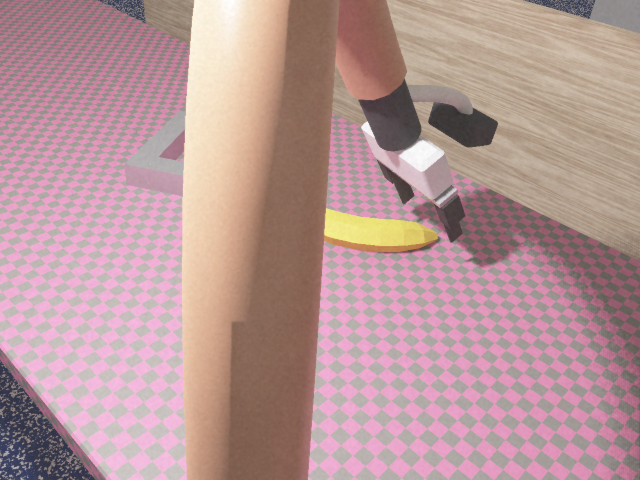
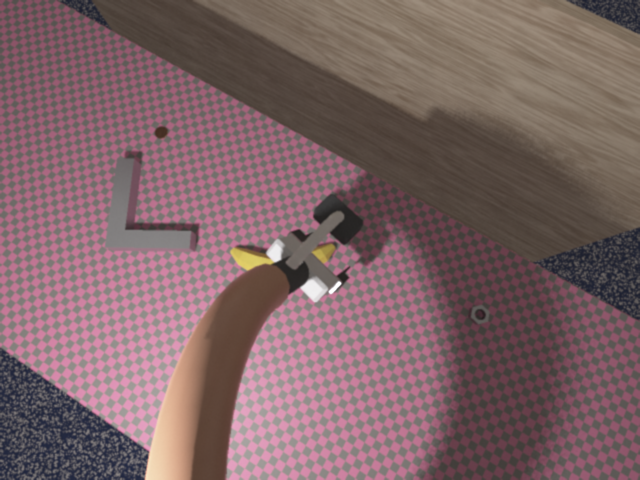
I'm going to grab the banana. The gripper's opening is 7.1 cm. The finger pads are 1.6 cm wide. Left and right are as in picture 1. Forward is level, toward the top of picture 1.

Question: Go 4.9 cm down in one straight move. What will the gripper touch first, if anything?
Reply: The table
